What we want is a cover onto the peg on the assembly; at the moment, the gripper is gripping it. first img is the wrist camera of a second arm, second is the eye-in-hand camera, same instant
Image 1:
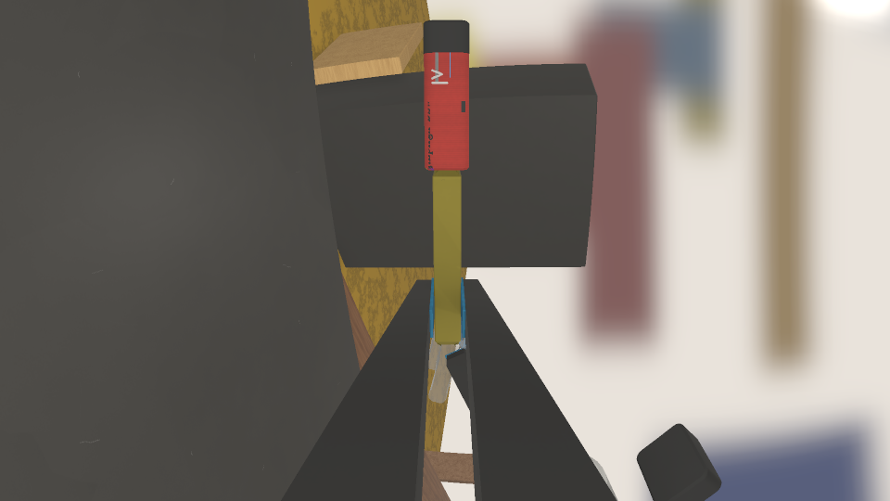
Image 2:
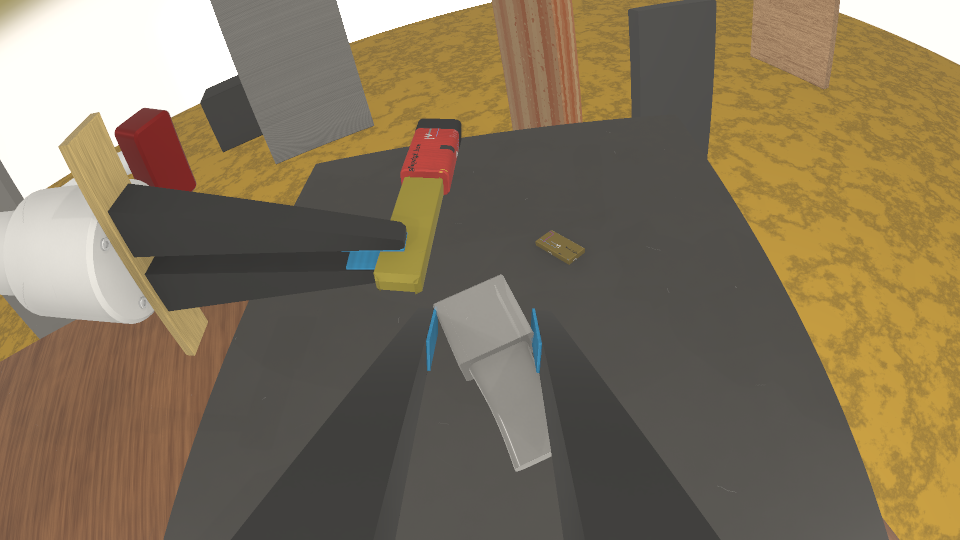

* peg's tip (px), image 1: (447, 336)
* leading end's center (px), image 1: (456, 321)
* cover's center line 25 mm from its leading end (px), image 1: (447, 356)
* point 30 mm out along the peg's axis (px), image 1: (448, 409)
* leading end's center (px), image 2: (471, 300)
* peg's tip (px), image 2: (396, 286)
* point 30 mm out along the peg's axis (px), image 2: (377, 365)
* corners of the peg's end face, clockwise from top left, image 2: (374, 278), (417, 281), (419, 294), (377, 291)
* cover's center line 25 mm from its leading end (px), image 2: (505, 370)
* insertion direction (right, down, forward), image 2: [0.08, -0.73, 0.68]
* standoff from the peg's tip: 6.3 mm
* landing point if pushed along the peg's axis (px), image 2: (473, 284)
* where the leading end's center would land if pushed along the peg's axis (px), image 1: (456, 306)
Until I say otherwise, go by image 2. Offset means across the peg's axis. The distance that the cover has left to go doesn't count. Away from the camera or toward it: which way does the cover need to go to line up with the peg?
away
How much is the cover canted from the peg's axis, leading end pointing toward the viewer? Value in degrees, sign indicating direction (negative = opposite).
3
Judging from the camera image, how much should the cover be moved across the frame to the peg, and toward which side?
23.6 mm toward the left
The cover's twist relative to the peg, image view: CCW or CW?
CCW
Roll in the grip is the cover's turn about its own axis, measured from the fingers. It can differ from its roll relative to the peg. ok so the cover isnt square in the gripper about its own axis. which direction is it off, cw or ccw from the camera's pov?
ccw
